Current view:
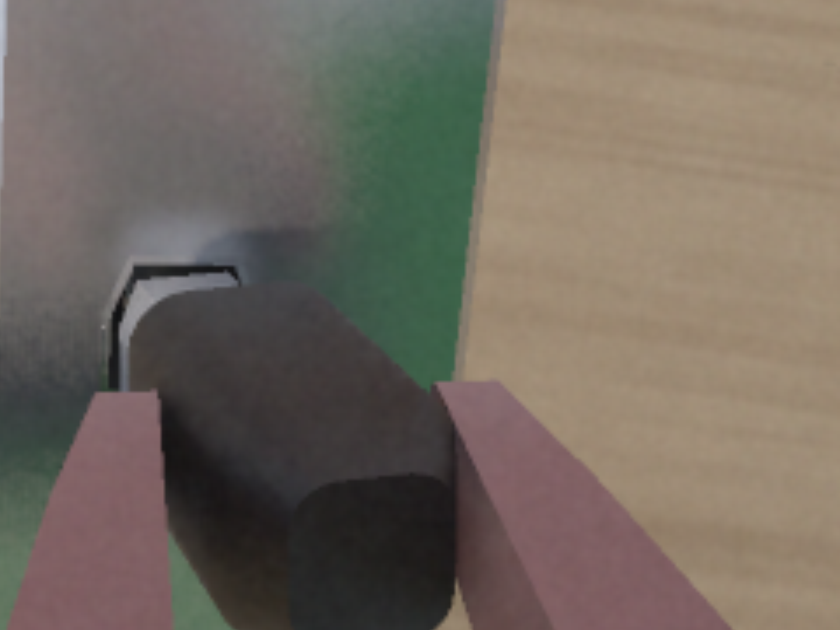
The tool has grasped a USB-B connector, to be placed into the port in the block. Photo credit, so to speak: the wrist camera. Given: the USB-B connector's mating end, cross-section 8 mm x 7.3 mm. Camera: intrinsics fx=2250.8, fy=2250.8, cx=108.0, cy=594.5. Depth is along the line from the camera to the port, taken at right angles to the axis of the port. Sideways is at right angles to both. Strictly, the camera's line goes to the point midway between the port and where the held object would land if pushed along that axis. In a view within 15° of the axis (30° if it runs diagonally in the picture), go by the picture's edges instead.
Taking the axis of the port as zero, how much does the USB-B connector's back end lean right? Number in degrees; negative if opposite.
+7
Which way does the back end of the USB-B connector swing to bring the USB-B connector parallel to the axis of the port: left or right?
left
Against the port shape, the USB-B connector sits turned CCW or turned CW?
CCW
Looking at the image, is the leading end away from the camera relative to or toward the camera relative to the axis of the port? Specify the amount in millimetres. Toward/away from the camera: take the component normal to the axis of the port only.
0.1 mm away
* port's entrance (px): (181, 328)
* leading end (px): (182, 332)
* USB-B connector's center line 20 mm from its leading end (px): (271, 441)
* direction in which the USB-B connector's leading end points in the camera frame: [-0.21, -0.39, 0.89]
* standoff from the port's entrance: 0.6 mm
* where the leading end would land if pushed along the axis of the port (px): (181, 329)
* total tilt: 8°
